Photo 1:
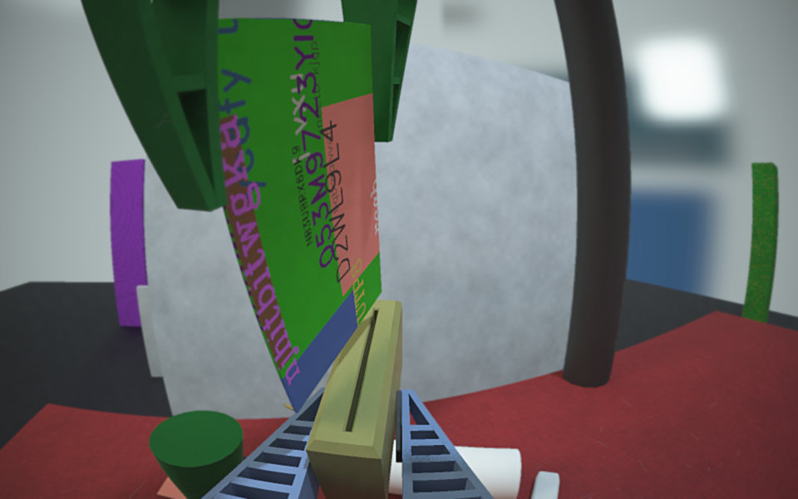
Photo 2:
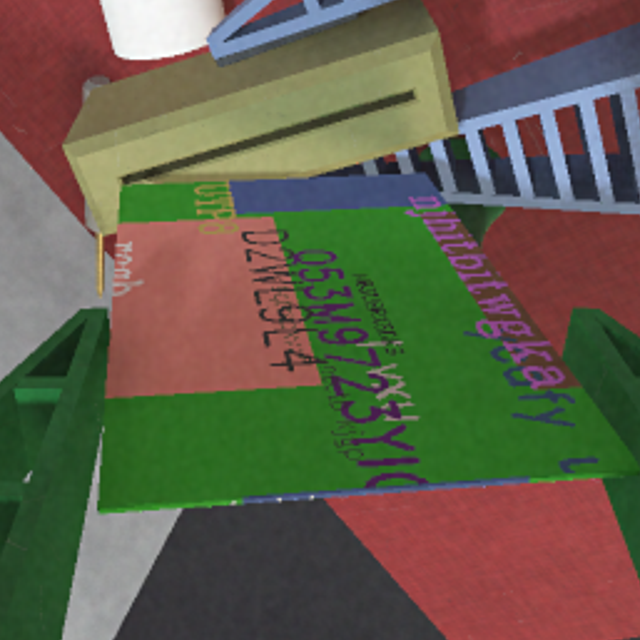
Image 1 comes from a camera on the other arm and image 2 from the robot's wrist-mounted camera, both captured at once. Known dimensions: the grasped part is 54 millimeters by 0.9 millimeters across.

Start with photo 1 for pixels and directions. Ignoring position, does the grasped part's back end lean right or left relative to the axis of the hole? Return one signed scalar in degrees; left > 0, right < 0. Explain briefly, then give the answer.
Tip at (344, 344)
50 mm back along its center line: (321, 186)
If it were straight, that would be at (327, 178)
The difference has a component of 5.6 px left
At about 4.35 px/mm, that's 5.6 / 4.35 = 1.3 mm
Its back end leans asin(1.3 / 50) = 1° that way, so its tip points right
Final answer: 1
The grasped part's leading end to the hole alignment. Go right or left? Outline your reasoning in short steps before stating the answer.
Tip at (344, 344), hole at (364, 358)
Gap along the axis ≈ 5.8 mm
Pushed straight in, it lands at (346, 358)
Its miss has a component of 18.0 px left
Scale that way ≈ 3.22 px/mm
Offset = 18.0 / 3.22 = 5.6 mm
Final answer: right
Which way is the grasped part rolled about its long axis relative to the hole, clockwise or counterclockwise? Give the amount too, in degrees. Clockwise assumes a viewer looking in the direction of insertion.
clockwise, 17°
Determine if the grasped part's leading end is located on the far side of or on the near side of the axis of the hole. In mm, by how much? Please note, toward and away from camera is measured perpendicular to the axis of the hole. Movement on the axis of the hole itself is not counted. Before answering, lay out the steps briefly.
Photo 1: tip at (344, 344), hole at (364, 358)
Photo 2: tip at (275, 181), hole at (264, 140)
Let g be the gap along the axis, d the offset away from photo 1's camera, and s the offset to the right in photo 1
s ≈ -5.6 mm
In photo 1 it looks 4.9 mm out along the axis: 0.73 g + 0.68 d + 0.02 s = 4.9
In photo 2 it looks 2.1 mm across the axis (right is positive): -0.83 d - 0.55 s = 2.1
Solving: g = 5.8 mm, d = 1.2 mm
Final answer: far side, 1.2 mm
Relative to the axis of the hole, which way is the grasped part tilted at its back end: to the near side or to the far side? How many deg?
near side, 7°
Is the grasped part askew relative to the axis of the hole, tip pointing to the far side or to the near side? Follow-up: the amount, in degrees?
far side, 7°
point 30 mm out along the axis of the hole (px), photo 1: (357, 274)
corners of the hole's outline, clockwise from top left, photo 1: (373, 309), (378, 309), (351, 428), (345, 428)
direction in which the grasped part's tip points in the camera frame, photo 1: [0.01, 0.85, 0.53]
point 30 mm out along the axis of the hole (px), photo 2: (262, 210)
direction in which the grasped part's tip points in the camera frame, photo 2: [-0.11, -0.51, 0.85]
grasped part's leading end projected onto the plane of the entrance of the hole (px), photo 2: (275, 168)
